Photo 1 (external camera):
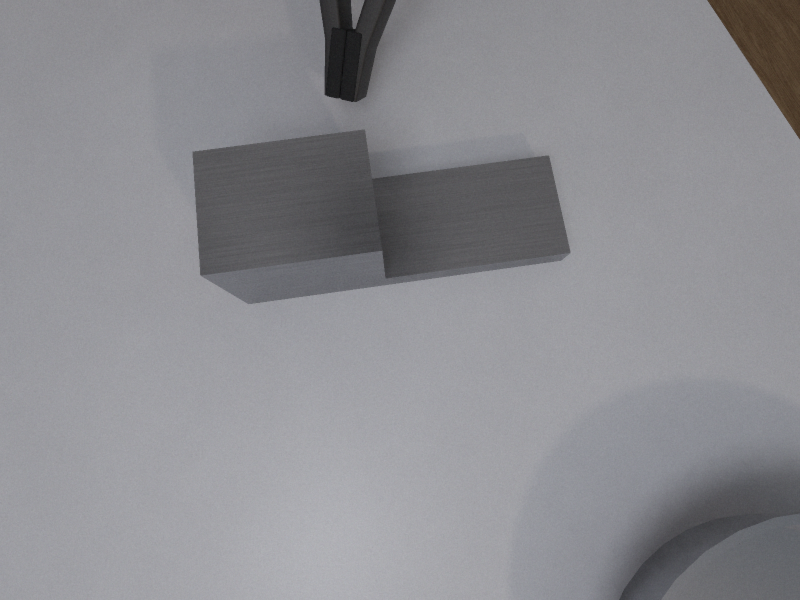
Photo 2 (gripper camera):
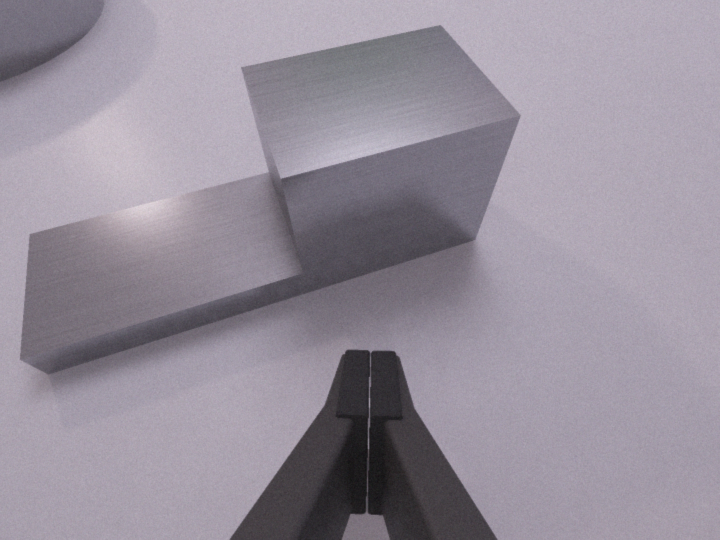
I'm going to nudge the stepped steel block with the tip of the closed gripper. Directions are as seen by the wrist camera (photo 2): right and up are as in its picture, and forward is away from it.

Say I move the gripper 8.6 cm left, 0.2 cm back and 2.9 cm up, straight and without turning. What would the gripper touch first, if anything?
Nothing

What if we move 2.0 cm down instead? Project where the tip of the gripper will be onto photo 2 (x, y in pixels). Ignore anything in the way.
(369, 467)
